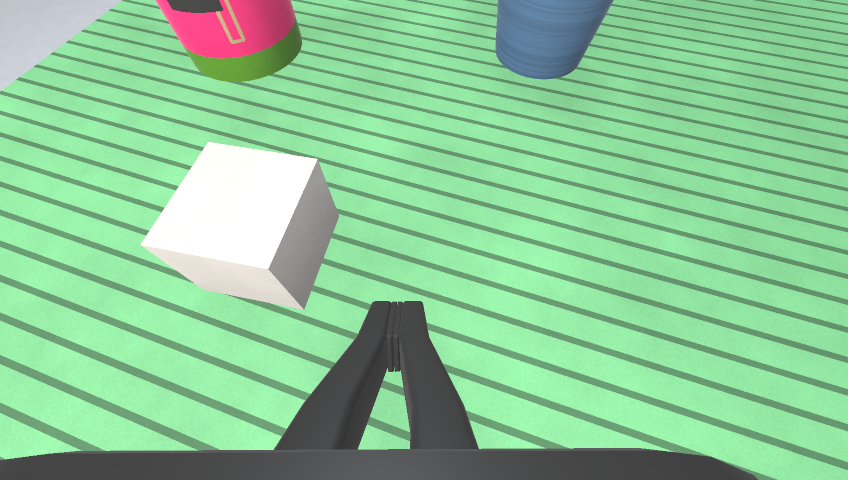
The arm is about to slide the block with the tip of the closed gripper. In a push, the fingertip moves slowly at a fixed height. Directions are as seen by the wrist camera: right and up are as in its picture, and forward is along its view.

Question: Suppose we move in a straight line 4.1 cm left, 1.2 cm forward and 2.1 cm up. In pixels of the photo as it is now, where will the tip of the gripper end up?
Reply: [298, 259]

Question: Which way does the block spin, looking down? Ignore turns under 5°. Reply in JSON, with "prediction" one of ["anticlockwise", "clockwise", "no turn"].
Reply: {"prediction": "no turn"}
